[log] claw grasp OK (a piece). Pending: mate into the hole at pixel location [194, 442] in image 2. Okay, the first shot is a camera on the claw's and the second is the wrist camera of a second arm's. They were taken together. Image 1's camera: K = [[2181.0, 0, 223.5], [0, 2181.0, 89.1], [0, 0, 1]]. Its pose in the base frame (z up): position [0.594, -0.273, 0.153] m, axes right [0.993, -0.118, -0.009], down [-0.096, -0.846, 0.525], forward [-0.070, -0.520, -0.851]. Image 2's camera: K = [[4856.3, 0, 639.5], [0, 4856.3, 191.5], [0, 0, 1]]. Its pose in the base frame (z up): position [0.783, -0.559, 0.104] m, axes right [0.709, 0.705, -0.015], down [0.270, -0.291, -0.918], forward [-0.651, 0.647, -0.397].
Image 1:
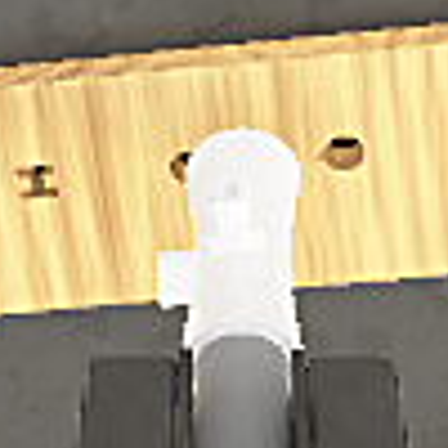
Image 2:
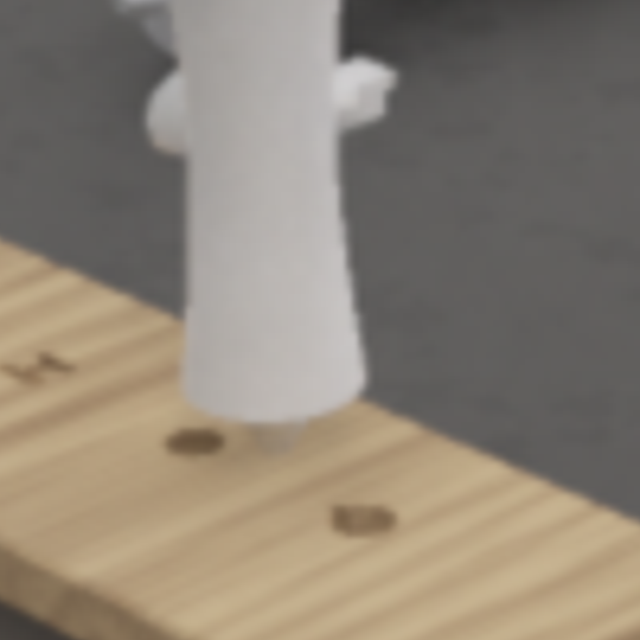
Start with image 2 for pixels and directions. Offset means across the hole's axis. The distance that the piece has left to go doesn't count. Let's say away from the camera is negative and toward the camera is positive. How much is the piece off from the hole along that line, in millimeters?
+3.0 mm
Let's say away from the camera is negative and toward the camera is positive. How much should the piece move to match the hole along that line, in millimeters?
-3.0 mm
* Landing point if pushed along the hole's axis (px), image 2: (277, 459)
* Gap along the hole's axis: 0.7 mm
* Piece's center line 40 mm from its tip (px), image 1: (241, 417)
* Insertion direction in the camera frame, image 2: [0.02, 0.92, 0.40]
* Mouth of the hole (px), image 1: (189, 168)
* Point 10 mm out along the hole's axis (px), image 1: (187, 226)
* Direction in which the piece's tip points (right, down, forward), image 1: [0.01, -0.52, 0.85]
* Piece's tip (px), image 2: (276, 448)
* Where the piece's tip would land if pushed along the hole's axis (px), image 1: (242, 146)
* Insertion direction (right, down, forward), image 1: [0.01, -0.52, 0.85]
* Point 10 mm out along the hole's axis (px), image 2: (185, 292)
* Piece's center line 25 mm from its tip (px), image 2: (257, 64)
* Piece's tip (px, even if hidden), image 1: (242, 150)
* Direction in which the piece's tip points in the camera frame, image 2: [0.02, 0.92, 0.40]
